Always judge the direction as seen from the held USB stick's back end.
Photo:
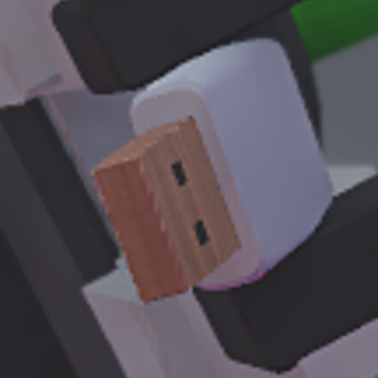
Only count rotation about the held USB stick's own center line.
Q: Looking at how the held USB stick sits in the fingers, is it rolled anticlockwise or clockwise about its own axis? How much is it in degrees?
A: 8° anticlockwise
